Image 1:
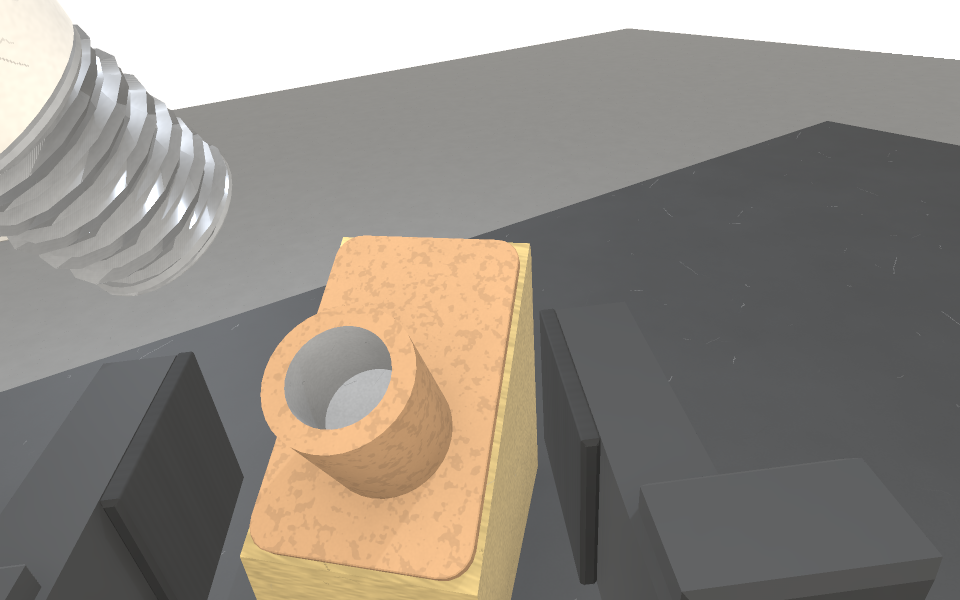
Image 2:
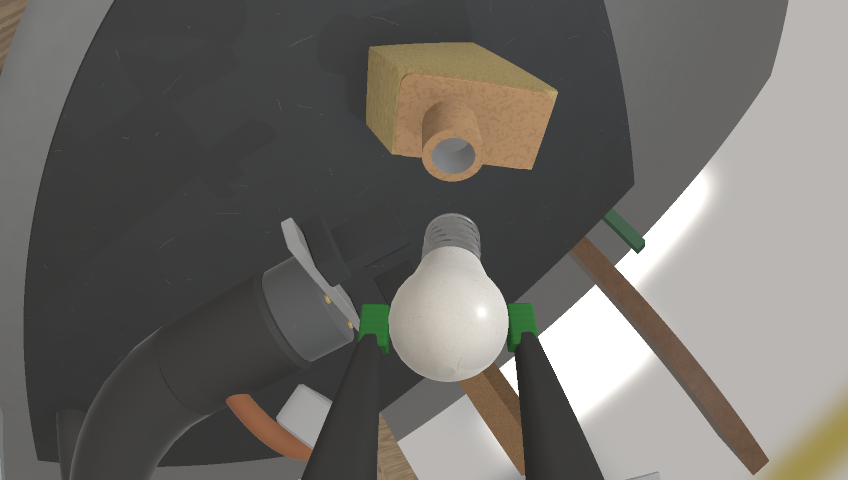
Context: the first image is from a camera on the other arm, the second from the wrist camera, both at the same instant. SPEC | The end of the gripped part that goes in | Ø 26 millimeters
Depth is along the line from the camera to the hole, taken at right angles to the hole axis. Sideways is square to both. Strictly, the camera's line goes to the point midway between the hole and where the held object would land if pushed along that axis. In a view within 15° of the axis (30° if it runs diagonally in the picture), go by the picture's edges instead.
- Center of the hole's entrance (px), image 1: (337, 375)
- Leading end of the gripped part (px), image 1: (163, 219)
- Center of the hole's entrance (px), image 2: (453, 156)
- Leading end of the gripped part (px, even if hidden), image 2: (452, 234)
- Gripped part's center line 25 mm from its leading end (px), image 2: (450, 269)
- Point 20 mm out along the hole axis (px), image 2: (455, 176)
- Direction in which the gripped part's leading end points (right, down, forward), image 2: [0.08, -0.59, 0.80]
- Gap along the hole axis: 66.6 mm
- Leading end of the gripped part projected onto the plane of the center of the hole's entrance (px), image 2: (445, 156)
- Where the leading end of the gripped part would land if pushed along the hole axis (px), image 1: (333, 394)
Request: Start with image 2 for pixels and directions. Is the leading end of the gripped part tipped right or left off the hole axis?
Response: Right
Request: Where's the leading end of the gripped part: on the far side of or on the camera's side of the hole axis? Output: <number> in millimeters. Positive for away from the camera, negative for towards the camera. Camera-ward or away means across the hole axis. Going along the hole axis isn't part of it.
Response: -0.8
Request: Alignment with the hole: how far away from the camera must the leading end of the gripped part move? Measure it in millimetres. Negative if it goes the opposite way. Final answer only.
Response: +0.8
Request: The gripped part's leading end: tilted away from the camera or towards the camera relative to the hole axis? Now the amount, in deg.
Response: 11 degrees away
